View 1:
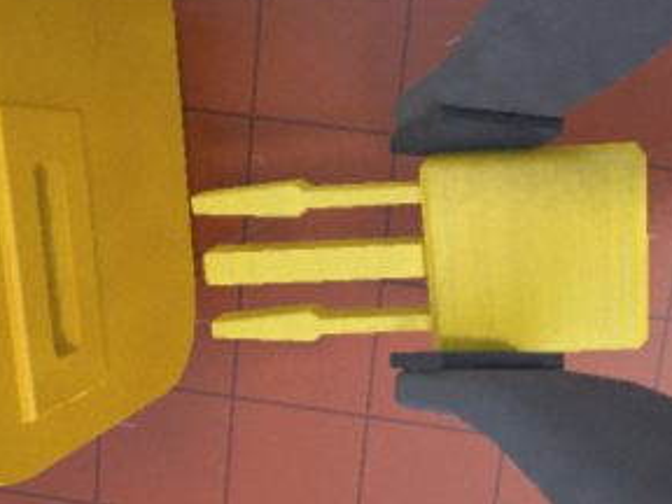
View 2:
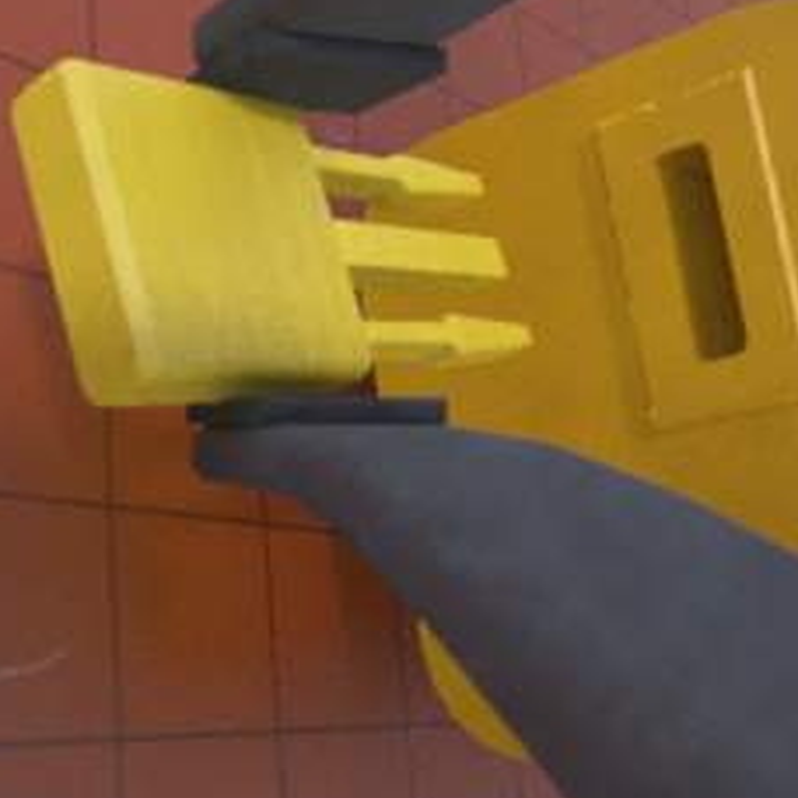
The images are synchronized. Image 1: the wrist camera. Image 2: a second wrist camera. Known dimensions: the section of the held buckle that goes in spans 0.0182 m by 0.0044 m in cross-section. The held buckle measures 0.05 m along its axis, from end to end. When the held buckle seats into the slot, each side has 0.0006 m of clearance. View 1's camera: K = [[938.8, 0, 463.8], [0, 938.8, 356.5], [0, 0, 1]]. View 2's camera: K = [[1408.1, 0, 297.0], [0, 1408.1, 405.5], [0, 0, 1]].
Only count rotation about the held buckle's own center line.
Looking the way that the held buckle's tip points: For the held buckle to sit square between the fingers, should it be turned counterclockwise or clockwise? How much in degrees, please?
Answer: clockwise, 19°
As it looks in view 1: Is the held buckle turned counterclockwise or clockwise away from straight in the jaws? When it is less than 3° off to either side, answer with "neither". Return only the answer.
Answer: counterclockwise
